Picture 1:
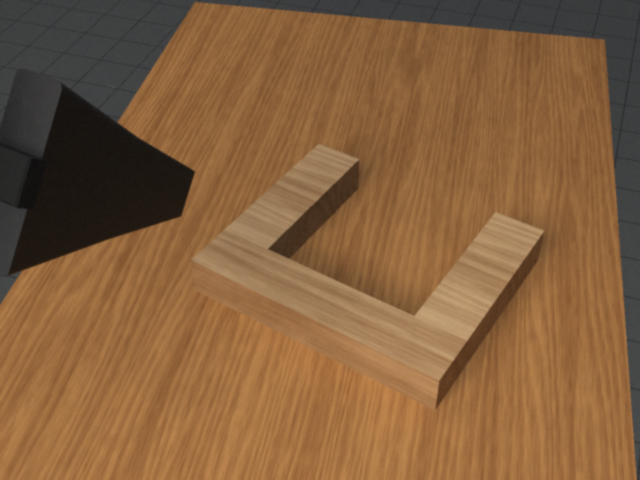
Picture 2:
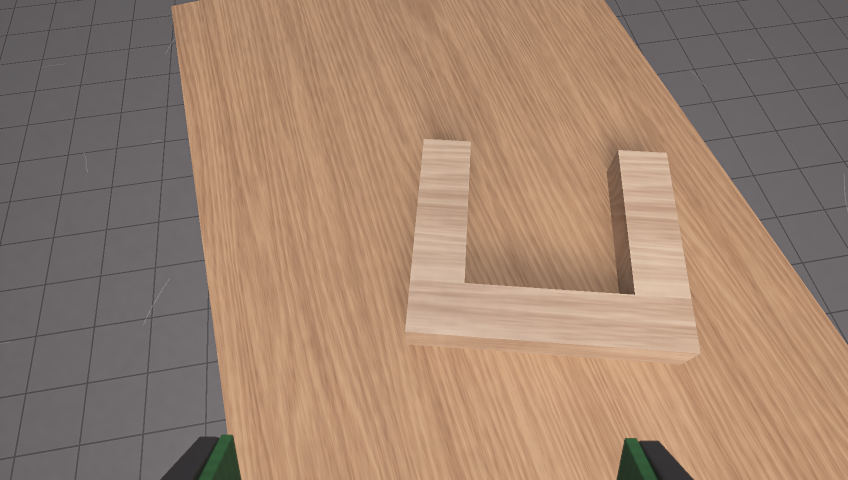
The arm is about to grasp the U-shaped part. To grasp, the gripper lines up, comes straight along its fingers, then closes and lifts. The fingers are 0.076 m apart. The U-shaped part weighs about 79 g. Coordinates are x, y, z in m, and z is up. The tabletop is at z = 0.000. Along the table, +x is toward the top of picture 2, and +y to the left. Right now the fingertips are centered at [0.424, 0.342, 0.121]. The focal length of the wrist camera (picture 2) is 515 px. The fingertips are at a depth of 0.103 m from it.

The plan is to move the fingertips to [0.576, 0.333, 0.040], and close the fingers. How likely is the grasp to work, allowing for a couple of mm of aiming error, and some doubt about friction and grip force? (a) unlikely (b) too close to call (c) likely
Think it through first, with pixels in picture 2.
Open fingertips: [366, 126] and [526, 126]
Their height above the table: 0.040 m
Way in: clear.
Between the pads: nothing. They close 0.020 m to the side of it.
Answer: a
